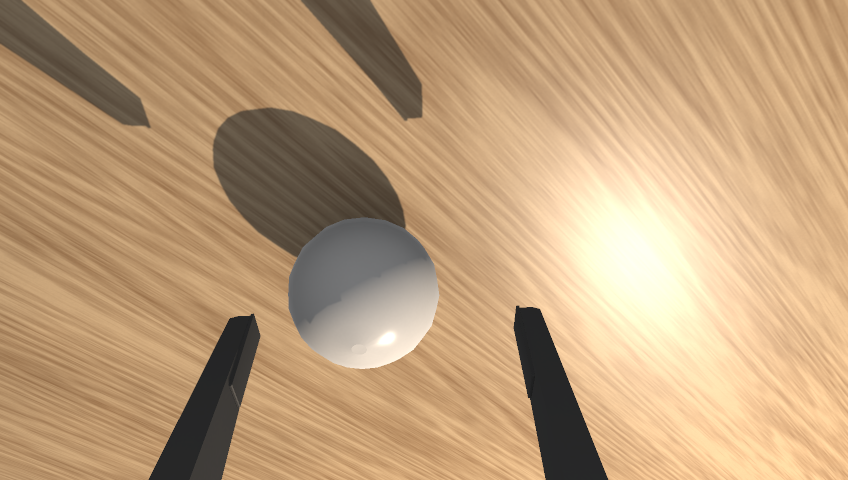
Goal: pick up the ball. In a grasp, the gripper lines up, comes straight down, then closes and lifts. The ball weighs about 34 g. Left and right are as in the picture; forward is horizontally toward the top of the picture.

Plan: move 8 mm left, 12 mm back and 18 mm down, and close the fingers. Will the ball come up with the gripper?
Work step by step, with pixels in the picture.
Open fingertips: [251, 308] and [475, 301]
Their height above the table: 28 mm
Way in: clear.
The fingers overlap it by 19 mm from their tips.
Width at the pads: 46 mm
Once gripped, the pads press on it about 10° from head-on.
Weight: about 34 g
Center of mass: [364, 291], 2 mm horizontally from the middle of where it's gripped
The pads can hold that.
Answer: Yes

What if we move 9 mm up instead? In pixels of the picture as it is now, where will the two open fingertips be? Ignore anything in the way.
[250, 348] and [519, 340]

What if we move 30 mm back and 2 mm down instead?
[277, 386] and [503, 379]

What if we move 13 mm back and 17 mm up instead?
[253, 405] and [519, 396]

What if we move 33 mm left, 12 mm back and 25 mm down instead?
[179, 295] and [398, 288]

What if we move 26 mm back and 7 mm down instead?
[277, 364] and [502, 357]
